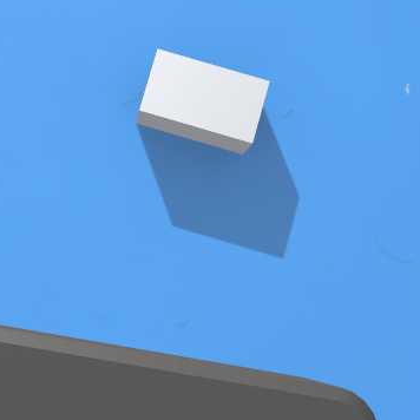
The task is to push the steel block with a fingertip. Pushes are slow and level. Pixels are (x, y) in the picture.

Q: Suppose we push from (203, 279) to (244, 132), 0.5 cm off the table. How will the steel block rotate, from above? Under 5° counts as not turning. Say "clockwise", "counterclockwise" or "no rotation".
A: counterclockwise
